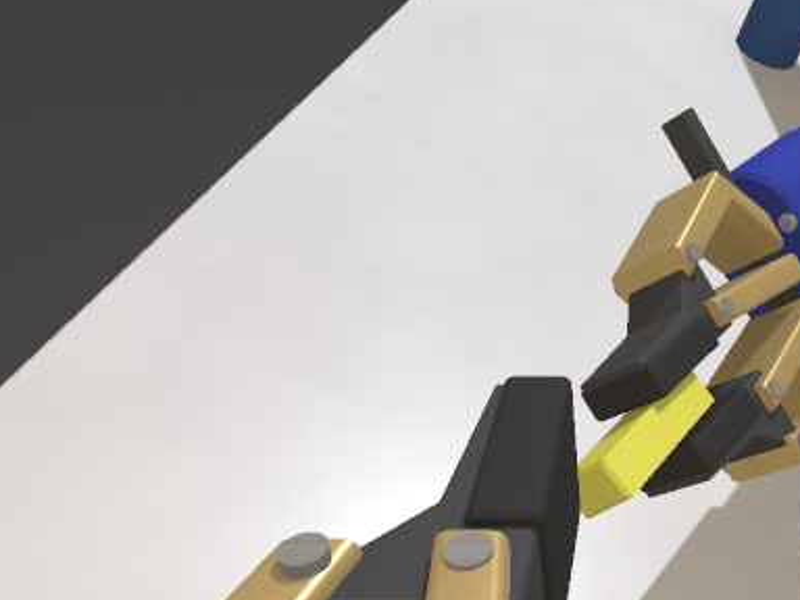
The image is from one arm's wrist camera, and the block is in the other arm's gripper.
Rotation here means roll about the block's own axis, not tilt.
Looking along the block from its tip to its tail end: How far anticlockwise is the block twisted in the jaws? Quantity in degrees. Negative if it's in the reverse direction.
6.8
